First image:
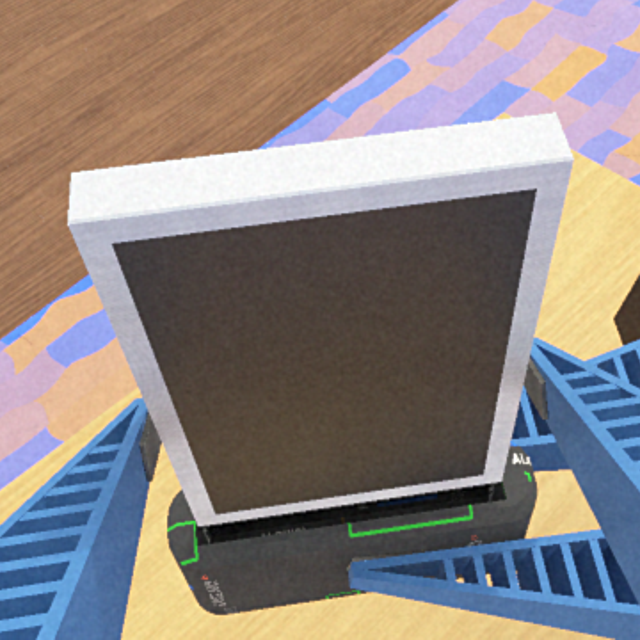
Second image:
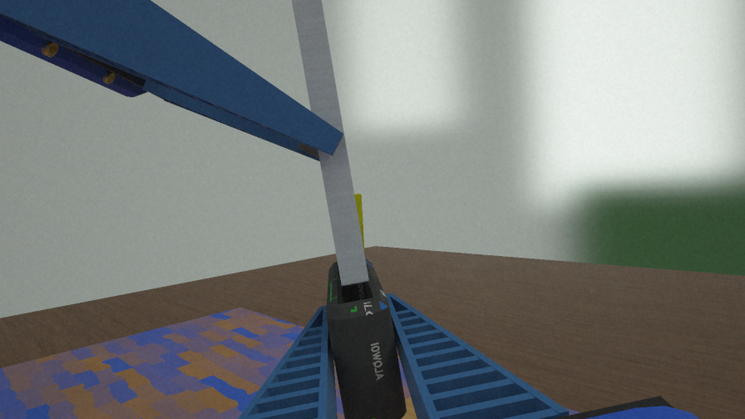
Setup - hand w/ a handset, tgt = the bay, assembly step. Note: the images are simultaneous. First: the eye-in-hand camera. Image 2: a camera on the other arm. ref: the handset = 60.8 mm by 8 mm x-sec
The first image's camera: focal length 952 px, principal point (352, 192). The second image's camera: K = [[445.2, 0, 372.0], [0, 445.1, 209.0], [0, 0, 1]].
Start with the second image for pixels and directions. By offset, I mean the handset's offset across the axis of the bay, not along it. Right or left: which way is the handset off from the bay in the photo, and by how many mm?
Right, 1 mm
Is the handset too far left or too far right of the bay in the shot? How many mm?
Right, 1 mm
